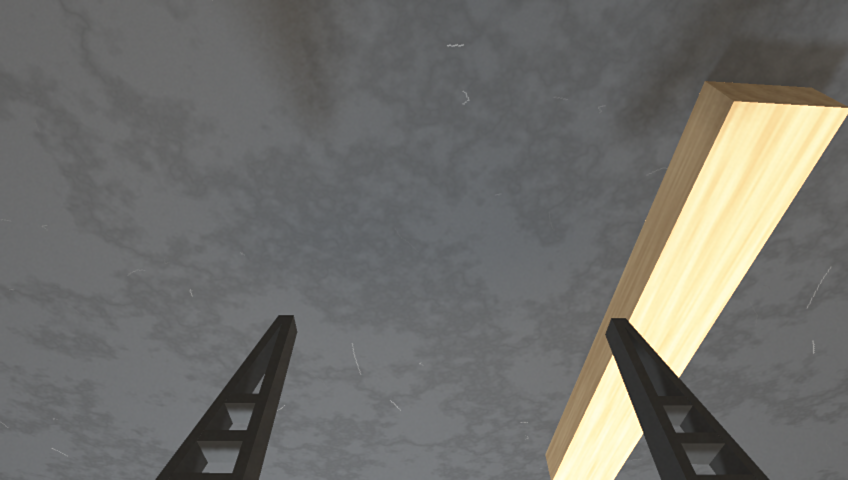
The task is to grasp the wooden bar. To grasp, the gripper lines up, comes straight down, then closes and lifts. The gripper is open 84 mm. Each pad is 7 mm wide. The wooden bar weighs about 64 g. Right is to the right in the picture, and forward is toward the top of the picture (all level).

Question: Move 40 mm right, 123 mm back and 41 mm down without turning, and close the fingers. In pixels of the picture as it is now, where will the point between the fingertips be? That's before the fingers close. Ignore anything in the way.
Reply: (519, 431)

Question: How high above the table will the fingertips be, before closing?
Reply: 8 mm

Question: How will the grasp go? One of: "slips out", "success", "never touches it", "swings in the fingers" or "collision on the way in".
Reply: collision on the way in
